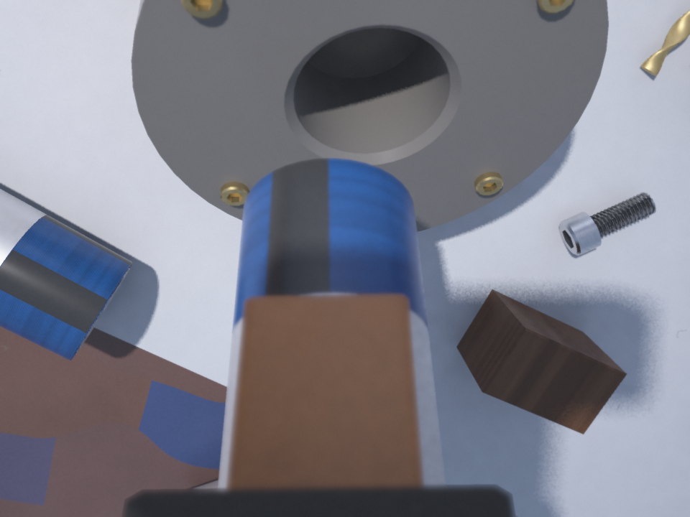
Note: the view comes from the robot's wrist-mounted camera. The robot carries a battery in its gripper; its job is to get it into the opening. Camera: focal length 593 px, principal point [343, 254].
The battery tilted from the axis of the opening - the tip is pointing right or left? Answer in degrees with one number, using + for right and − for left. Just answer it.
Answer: 4
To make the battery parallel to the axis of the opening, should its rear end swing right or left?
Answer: Right
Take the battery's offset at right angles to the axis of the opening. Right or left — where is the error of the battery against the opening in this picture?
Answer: Left
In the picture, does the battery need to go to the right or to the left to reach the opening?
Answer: It needs to go to the right.
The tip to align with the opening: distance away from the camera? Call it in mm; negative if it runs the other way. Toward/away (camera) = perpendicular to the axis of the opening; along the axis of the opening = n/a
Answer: -4.5
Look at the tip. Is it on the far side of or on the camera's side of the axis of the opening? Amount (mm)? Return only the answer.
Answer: Far side, 4.5 mm
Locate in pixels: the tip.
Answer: [329, 215]
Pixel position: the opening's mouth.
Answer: [373, 103]
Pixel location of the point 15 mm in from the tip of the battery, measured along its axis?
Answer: [330, 281]
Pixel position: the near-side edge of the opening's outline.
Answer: [367, 35]
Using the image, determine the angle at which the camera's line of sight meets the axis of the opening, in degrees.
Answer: 41 degrees
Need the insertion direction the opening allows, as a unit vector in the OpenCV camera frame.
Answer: [-0.09, -0.82, 0.57]
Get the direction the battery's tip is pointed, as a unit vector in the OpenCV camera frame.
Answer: [-0.02, -0.83, 0.56]
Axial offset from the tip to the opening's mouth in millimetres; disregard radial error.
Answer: 24.7 mm
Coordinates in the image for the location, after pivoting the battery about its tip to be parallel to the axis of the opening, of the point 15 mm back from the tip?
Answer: [335, 280]
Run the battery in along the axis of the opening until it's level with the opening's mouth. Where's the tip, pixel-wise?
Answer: [320, 127]
